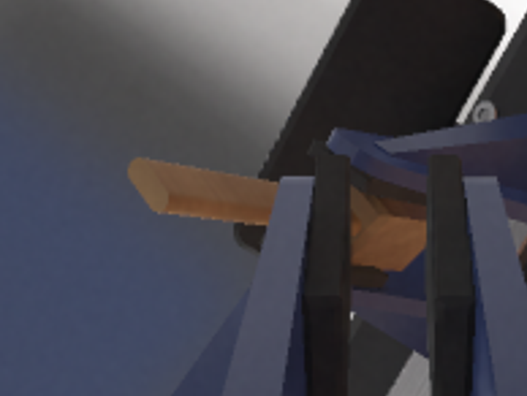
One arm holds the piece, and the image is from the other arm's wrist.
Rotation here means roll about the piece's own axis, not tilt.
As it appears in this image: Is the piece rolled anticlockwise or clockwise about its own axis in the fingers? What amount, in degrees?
Clockwise, 15°
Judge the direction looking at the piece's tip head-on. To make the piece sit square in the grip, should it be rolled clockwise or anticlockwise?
Anticlockwise
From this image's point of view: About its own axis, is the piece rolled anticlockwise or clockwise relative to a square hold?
Clockwise
